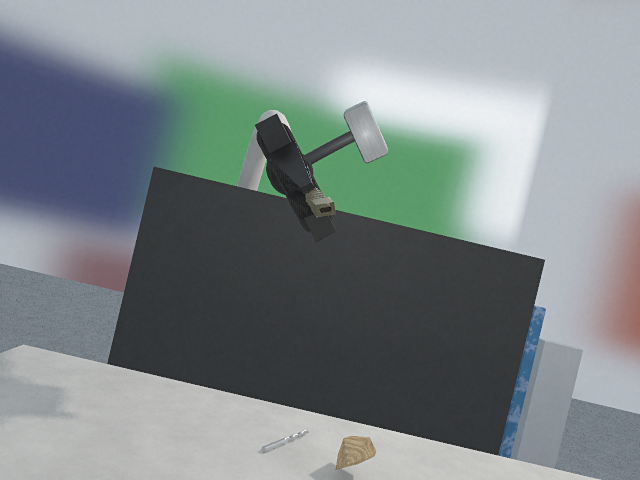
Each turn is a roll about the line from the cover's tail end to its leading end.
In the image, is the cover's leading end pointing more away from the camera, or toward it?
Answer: Toward
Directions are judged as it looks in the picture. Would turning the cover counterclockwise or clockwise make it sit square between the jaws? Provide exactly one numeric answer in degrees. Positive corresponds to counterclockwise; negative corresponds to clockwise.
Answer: +19
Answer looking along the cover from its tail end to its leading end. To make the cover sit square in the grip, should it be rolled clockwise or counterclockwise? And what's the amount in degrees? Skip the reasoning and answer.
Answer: 19° clockwise
